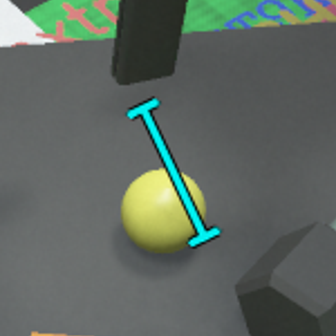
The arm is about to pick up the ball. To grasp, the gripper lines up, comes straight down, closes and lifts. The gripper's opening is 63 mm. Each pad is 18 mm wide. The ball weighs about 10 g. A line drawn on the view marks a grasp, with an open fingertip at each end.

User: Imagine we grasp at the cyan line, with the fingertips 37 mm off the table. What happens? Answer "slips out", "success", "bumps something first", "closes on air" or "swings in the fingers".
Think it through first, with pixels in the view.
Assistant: Open fingertips: (143, 108) and (204, 236)
Way in: clear.
Between the pads: nothing. They close 5 mm short of it.
Answer: closes on air
